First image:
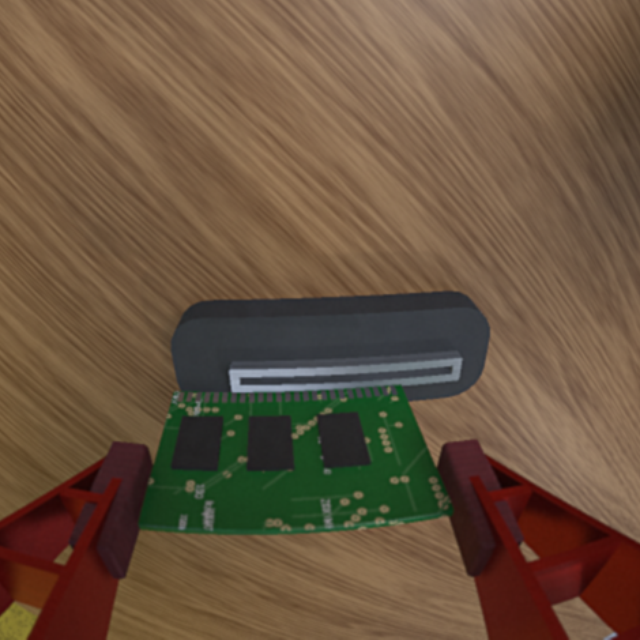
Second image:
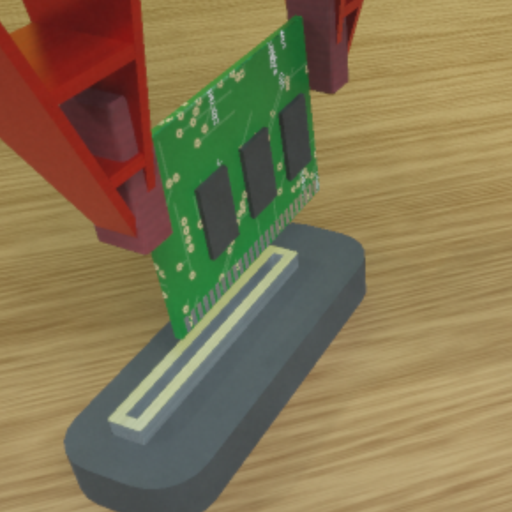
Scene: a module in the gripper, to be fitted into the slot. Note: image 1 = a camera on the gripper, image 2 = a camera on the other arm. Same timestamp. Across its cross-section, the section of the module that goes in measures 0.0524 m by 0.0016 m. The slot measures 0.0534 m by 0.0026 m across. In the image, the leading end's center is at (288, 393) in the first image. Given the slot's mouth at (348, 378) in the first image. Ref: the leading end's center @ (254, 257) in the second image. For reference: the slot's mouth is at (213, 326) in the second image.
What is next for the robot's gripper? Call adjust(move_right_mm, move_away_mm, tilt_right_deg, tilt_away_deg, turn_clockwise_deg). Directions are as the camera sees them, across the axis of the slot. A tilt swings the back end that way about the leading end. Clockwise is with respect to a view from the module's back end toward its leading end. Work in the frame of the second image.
adjust(-10.3, -10.5, 2, 2, -2)
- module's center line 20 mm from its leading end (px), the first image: (292, 454)
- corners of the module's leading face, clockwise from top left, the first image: (176, 390), (398, 383), (397, 389), (177, 396)
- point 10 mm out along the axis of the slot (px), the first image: (353, 403)
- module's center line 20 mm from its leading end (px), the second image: (239, 171)
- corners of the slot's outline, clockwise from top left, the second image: (273, 252), (284, 255), (137, 419), (125, 415)
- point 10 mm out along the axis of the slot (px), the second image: (205, 286)
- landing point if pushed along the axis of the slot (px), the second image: (258, 287)
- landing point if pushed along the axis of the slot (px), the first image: (288, 374)
